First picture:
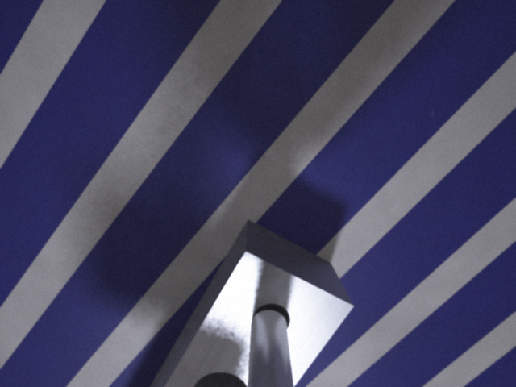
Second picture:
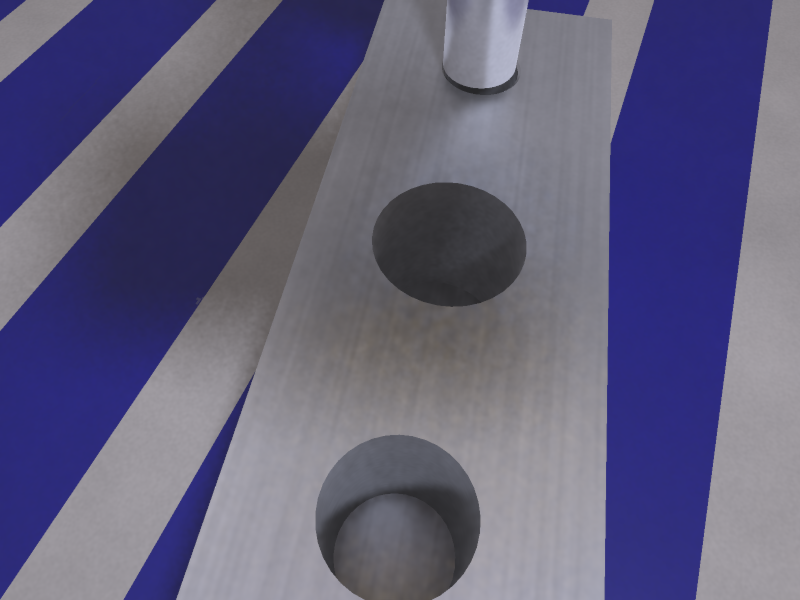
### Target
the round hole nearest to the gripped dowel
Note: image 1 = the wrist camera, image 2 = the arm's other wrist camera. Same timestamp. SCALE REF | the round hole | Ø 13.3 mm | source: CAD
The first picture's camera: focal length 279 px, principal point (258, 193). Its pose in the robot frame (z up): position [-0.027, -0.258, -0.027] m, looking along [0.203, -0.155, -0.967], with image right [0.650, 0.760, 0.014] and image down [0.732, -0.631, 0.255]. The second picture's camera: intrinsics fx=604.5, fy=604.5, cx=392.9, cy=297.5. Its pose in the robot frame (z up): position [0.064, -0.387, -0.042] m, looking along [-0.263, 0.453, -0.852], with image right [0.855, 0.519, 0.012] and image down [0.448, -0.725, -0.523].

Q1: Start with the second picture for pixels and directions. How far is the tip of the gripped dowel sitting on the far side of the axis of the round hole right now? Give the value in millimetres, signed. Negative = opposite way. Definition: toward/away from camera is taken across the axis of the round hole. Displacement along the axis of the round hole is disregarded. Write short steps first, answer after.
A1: The second picture: tip at (479, 63), round hole at (481, 68)
The first picture: tip at (268, 325), round hole at (271, 320)
Let g be the gap along the axis, d the offset away from the second picture's camera, and s the offset to the right in the second picture
s ≈ -0.5 mm
In the second picture it looks 0.7 mm out along the axis: 0.8 g + 0.6 d = 0.7
In the first picture it looks 1.6 mm out along the axis: 0.64 g - 0.65 d + 0.42 s = 1.6
Solving: g = 1.7 mm, d = -1.1 mm
Final answer: -1.1

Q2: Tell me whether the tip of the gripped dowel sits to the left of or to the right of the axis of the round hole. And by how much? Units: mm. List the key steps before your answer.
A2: Tip at (479, 63), round hole at (481, 68)
Gap along the axis ≈ 1.7 mm
Pushed straight in, it lands at (478, 71)
Its miss has a component of 2.7 px left
Scale that way ≈ 5.59 px/mm
Offset = 2.7 / 5.59 = 0.5 mm
Final answer: Left, 0.5 mm

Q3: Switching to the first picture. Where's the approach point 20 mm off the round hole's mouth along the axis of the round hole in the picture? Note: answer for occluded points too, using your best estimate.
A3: (275, 368)

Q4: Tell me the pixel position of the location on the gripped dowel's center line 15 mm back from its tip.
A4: (269, 360)

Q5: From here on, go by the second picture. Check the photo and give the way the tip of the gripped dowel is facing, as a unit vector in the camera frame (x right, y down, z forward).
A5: [0.01, 0.51, 0.86]

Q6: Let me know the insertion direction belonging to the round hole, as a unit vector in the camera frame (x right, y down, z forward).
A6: [-0.01, 0.52, 0.85]

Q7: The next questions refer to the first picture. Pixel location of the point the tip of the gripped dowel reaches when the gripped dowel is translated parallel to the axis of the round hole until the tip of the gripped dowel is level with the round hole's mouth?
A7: (268, 322)

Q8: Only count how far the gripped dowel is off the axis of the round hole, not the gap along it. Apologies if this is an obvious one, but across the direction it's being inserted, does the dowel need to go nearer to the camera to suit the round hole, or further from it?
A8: nearer
